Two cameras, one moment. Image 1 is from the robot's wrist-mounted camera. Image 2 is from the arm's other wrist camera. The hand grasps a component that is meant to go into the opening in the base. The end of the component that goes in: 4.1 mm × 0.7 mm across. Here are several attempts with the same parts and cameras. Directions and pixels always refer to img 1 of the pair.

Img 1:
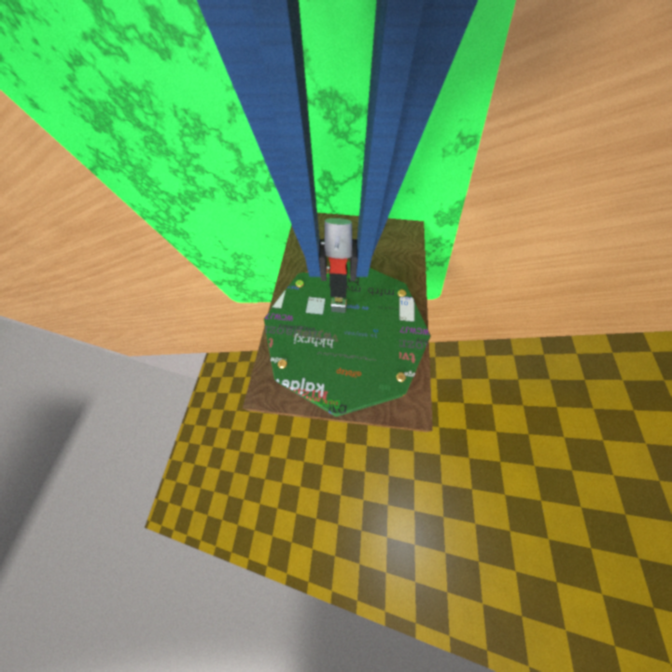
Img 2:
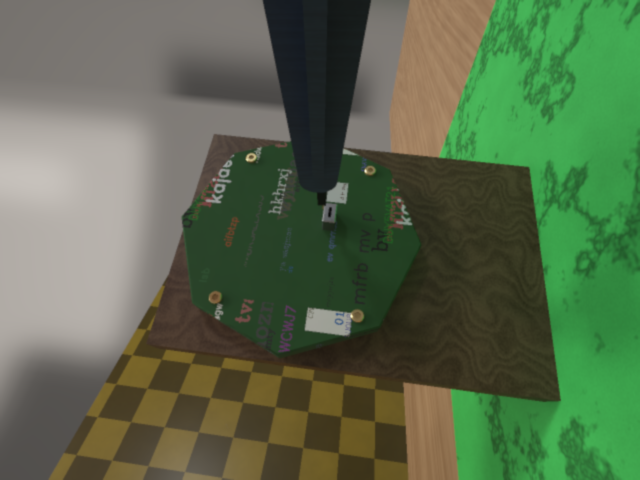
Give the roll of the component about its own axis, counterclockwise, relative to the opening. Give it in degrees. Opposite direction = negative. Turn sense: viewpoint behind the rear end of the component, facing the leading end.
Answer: +1
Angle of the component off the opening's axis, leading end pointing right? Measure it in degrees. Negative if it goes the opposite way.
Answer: 0
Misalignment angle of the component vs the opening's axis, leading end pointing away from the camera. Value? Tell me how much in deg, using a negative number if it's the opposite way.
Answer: +2
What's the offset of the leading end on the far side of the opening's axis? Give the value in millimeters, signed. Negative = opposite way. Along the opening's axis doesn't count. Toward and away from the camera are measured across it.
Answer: -3

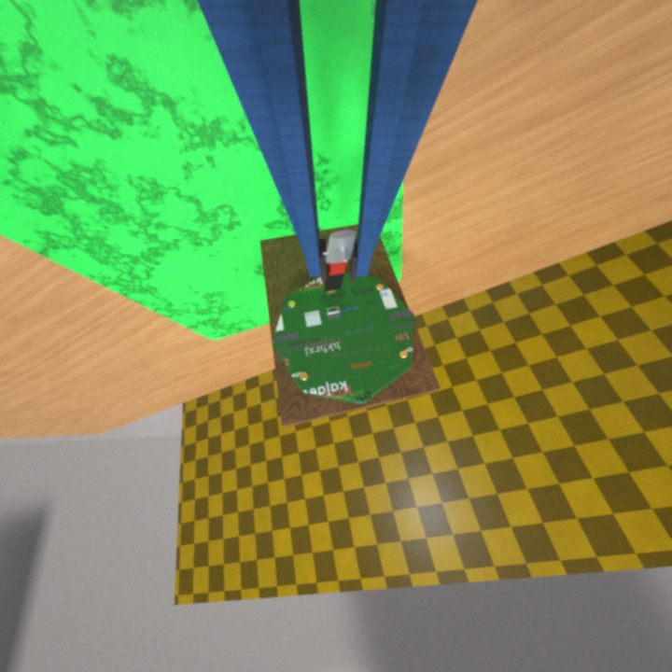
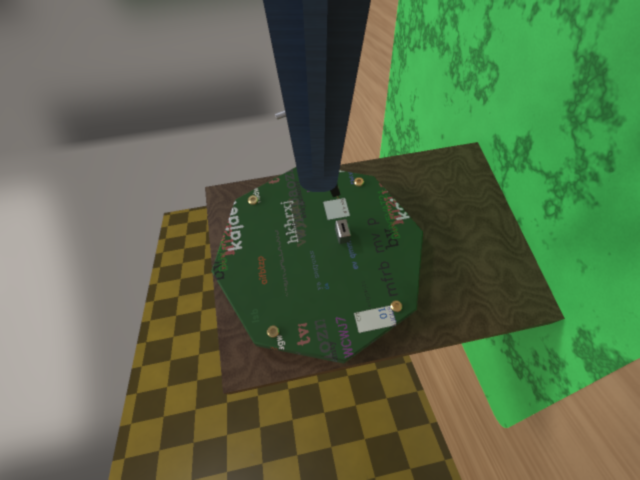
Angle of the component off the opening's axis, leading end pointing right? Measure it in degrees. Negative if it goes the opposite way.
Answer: -5
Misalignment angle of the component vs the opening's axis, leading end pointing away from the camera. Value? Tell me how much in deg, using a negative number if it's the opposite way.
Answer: +14
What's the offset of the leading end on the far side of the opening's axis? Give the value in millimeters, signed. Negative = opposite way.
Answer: -4

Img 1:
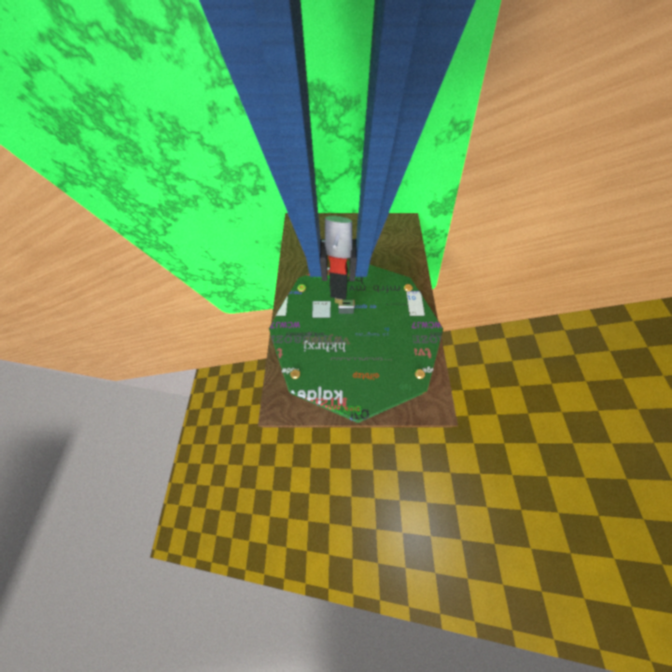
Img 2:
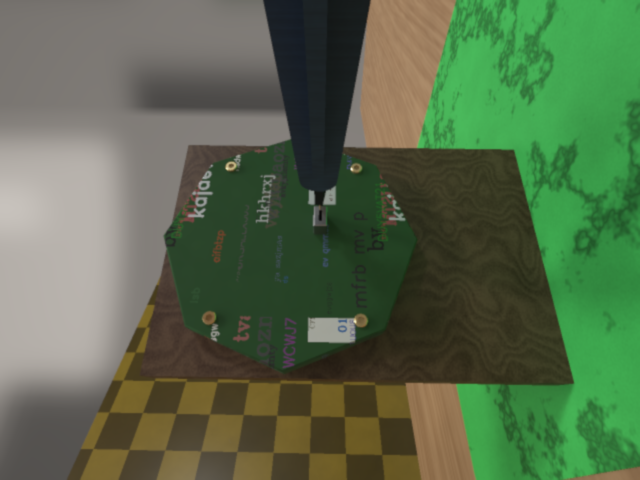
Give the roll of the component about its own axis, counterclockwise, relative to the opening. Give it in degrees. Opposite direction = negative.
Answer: -11
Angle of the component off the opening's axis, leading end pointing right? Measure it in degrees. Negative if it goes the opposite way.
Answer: 0
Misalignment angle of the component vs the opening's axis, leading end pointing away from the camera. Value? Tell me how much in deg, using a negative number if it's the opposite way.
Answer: 0
